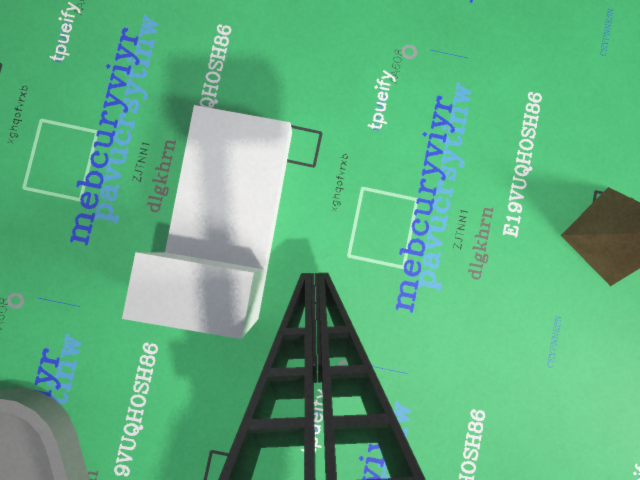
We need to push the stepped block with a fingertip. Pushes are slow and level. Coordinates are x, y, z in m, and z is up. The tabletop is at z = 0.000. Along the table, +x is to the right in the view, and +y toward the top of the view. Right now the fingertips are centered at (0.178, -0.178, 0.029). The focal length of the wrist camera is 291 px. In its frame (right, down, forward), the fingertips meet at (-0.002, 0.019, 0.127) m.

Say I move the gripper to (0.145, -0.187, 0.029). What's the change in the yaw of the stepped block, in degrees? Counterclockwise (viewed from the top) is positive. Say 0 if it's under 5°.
-12

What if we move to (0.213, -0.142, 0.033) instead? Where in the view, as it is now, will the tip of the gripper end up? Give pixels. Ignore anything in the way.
(395, 200)

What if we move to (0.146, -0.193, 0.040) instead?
(232, 324)
